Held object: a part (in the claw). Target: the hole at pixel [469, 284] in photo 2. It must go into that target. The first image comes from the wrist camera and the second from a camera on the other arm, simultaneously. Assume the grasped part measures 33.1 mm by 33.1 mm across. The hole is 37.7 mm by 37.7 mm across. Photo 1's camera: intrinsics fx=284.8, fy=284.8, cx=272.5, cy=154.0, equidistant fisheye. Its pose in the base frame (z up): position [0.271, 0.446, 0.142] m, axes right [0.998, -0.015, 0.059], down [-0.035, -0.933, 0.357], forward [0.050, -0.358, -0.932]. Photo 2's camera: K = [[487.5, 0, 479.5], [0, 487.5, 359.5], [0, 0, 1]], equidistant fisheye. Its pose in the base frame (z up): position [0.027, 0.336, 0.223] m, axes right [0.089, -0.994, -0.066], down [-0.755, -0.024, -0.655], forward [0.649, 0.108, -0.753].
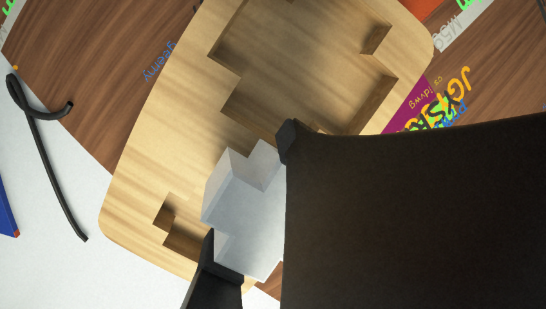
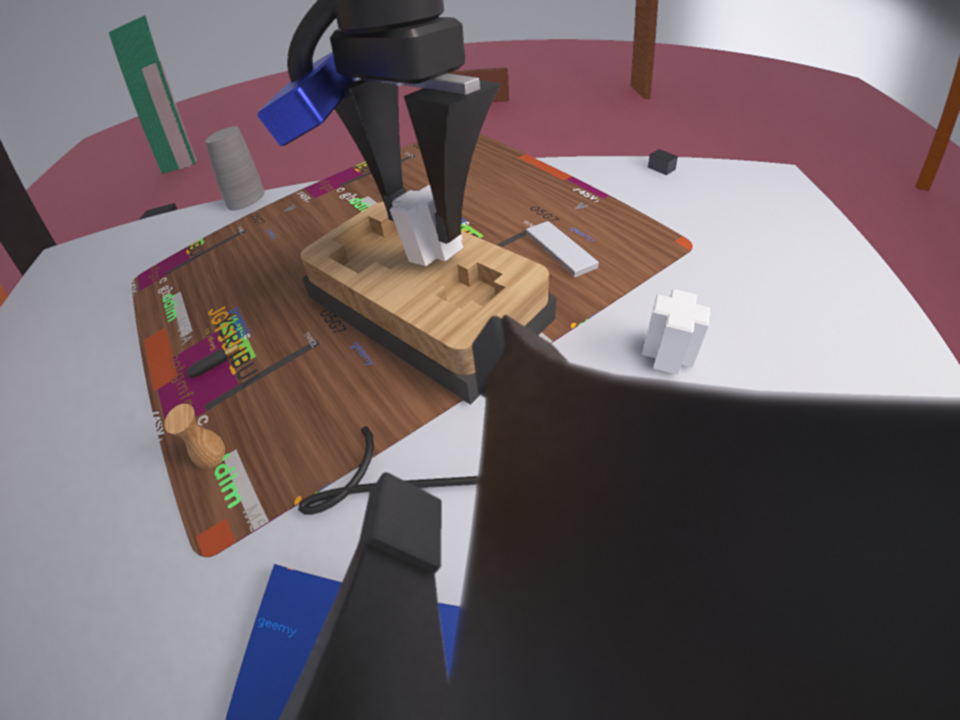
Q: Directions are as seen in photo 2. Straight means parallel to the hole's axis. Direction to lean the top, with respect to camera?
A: Toward the camera.
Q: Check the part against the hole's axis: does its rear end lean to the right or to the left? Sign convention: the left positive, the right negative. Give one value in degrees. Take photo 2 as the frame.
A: 9
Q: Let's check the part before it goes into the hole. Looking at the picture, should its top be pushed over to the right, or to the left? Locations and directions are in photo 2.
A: Right
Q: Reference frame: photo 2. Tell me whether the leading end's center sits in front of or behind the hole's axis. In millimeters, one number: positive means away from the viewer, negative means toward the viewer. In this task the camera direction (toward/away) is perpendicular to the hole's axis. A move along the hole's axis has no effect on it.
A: 30
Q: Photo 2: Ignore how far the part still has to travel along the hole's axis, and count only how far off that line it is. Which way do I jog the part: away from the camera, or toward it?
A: toward
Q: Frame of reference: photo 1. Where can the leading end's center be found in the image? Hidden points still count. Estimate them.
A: (254, 185)
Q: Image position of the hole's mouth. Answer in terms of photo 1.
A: (197, 228)
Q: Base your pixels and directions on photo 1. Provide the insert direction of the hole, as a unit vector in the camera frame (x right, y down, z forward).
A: [-0.06, -0.36, 0.93]
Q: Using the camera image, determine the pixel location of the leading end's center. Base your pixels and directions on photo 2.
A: (436, 251)
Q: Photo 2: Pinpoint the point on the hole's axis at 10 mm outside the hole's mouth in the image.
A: (468, 270)
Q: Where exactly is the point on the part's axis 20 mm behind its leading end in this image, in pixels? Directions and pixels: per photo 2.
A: (427, 223)
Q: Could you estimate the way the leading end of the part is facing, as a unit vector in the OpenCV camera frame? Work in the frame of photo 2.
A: [0.24, 0.74, 0.63]
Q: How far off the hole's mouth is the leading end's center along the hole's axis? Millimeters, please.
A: 5 mm
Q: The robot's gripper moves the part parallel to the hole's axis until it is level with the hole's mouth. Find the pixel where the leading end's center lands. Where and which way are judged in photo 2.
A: (437, 257)
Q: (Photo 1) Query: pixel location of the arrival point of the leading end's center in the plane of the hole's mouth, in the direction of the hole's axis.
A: (254, 180)
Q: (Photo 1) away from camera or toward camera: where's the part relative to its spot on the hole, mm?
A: toward camera, 29 mm
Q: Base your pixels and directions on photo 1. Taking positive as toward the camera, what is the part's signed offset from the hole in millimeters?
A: +29 mm
